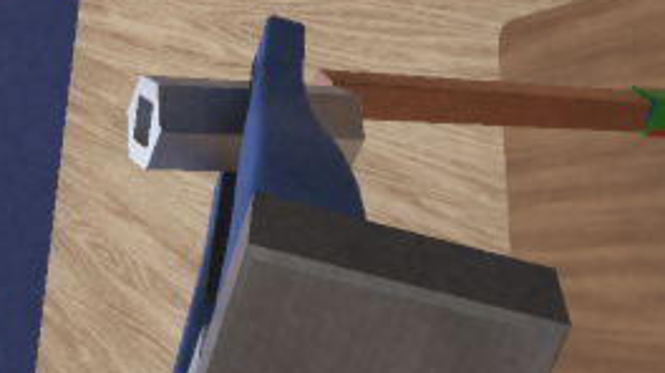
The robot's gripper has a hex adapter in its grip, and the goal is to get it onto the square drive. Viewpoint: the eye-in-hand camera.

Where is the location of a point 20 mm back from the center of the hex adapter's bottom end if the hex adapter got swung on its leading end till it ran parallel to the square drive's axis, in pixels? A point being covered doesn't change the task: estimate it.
[228, 124]
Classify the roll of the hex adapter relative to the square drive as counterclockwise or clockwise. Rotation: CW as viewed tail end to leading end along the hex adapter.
Counterclockwise
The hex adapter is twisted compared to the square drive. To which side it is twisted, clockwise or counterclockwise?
Counterclockwise
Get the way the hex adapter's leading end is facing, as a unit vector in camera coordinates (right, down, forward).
[0.88, 0.13, 0.47]
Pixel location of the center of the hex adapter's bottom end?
[344, 129]
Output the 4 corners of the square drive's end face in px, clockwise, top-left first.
[317, 68], [333, 82], [324, 119], [308, 103]
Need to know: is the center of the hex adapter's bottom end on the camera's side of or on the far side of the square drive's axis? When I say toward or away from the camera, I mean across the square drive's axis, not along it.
Camera's side
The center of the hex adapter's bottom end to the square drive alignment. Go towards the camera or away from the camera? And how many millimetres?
8.7 mm away
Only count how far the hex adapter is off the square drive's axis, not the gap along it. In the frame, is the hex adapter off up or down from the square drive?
down
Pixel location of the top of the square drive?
[320, 93]
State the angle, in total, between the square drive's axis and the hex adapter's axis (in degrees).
0
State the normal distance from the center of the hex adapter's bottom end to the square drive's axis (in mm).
10.3
